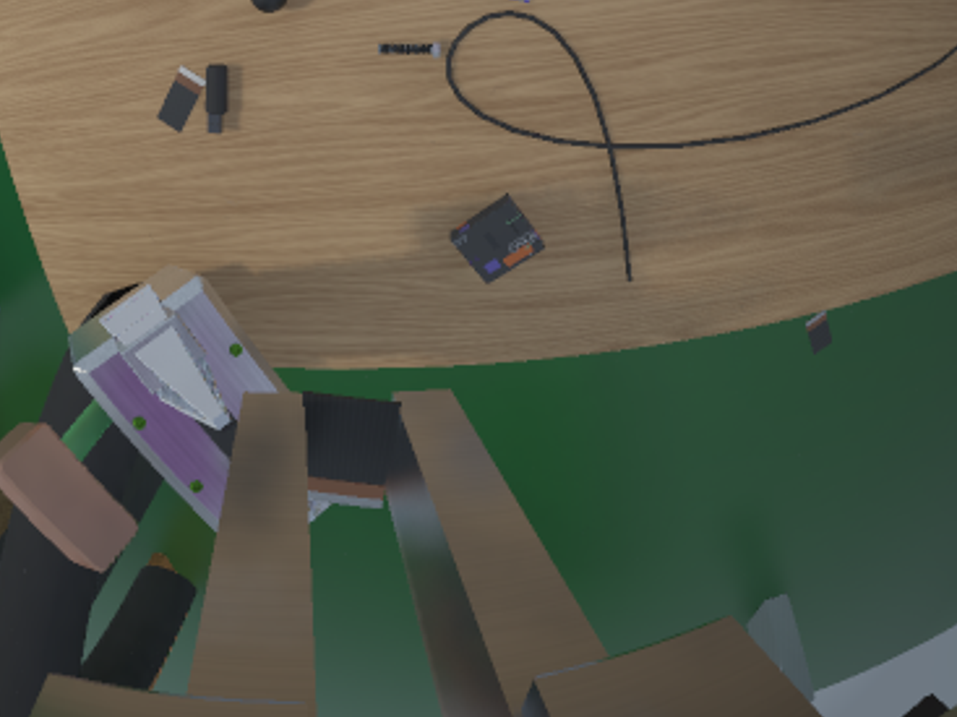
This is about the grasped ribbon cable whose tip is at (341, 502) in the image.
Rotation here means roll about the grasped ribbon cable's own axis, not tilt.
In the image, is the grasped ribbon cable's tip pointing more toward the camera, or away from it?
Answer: Away
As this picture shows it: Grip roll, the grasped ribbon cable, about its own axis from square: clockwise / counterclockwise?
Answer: Clockwise
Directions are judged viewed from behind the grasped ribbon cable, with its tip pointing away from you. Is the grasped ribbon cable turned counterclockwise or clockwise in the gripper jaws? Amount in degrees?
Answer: Clockwise, 11°
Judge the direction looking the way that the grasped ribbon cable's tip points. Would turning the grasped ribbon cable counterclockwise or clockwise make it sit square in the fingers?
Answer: Counterclockwise
